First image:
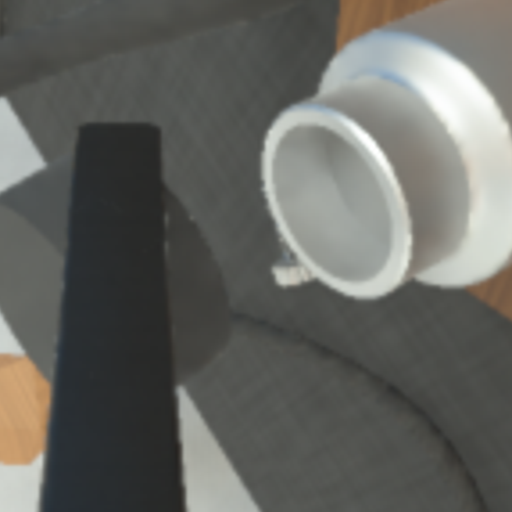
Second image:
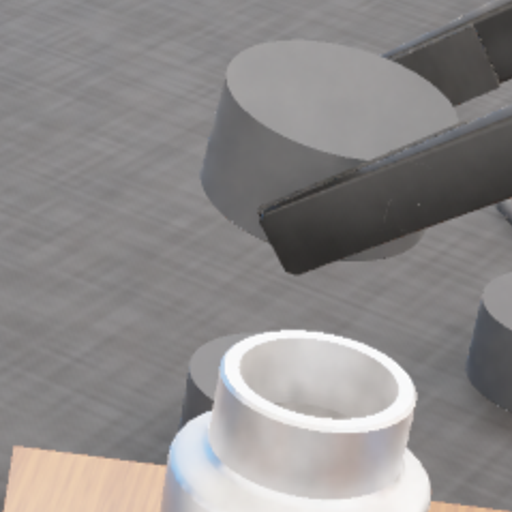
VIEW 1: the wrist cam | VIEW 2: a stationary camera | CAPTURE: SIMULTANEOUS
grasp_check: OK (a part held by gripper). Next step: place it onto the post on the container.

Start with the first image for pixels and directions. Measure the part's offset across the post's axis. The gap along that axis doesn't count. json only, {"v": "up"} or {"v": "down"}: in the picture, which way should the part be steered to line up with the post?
{"v": "down"}
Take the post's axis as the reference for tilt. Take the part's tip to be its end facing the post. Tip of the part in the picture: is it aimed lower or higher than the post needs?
higher
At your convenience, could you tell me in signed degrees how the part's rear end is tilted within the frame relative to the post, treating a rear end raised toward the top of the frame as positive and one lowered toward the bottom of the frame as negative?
-7°
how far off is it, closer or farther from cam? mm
farther, 3.3 mm
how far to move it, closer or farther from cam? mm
closer, 3.3 mm
